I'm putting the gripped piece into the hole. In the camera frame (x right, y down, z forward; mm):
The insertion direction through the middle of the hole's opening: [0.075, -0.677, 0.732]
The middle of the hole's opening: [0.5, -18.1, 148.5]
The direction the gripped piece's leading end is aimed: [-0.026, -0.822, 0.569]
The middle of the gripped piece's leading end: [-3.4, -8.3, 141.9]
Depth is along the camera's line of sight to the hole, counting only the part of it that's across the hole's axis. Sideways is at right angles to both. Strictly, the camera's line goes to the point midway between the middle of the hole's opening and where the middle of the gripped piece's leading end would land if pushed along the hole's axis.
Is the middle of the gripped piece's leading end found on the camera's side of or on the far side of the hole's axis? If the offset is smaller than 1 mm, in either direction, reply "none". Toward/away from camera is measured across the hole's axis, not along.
Far side
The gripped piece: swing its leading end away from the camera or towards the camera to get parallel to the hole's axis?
Away
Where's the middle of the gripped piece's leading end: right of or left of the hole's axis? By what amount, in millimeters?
Left, 3 mm
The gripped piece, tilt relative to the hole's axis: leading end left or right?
Left
